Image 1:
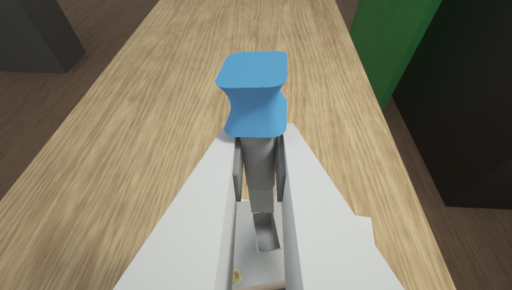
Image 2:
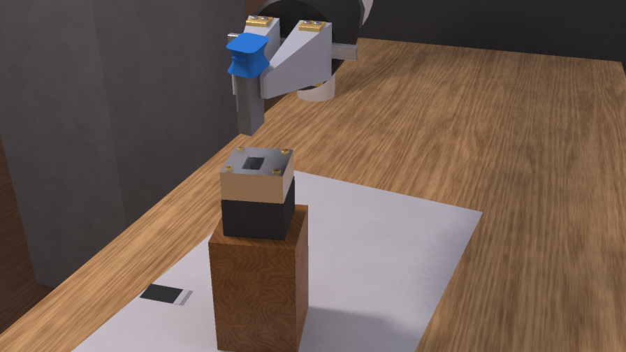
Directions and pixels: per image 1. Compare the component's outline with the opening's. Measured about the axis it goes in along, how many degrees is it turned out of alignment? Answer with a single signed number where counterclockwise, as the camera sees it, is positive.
-15 degrees
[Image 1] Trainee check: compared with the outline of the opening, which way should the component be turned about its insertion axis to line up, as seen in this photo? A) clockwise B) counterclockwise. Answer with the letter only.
B
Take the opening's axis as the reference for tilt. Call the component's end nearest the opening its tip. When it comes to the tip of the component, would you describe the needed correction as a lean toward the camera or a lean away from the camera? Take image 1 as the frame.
Away
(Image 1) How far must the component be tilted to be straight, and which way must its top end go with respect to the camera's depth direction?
9 degrees, top end toward the camera
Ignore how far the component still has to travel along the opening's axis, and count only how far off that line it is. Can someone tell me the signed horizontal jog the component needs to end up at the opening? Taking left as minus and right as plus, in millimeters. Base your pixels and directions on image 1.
+2.1 mm
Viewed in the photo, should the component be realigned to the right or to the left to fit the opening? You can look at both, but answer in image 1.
Right
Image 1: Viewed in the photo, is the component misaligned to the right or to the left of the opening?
Left
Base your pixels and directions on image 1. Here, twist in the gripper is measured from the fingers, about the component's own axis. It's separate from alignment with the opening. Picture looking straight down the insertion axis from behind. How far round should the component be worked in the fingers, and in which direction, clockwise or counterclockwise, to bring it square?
5° counterclockwise
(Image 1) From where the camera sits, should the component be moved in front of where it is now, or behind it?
in front
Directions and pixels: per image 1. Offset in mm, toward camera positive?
-5.4 mm
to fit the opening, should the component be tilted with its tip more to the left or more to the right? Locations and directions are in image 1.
left
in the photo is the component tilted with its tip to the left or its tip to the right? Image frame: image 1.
right
